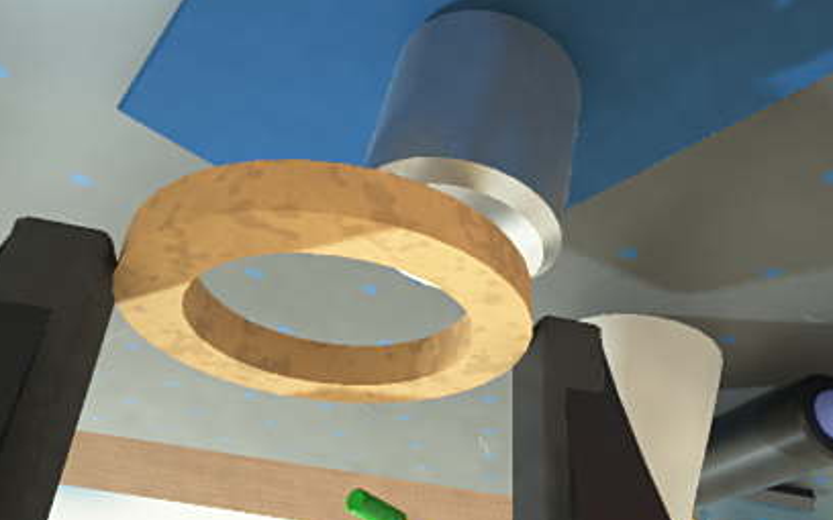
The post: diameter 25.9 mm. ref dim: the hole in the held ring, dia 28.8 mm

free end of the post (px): [453, 244]
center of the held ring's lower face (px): [340, 286]
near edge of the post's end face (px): [474, 190]
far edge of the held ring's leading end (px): [330, 362]
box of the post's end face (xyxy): [364, 183, 542, 292]
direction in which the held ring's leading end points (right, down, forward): [0.00, -0.88, 0.47]
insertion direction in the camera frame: [0.14, -0.86, 0.49]
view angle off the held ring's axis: 60 deg
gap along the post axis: 11.6 mm
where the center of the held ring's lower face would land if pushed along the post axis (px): [367, 201]
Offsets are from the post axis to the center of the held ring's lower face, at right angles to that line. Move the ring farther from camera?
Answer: Yes
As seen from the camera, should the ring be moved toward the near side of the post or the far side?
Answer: far
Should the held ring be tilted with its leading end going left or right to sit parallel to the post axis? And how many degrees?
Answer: right, 8 deg
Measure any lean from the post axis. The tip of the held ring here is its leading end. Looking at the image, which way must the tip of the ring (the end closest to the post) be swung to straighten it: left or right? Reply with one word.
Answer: right
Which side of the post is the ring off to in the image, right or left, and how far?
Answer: Left, 11.0 mm
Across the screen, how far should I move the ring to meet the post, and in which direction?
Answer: 11.0 mm to the right
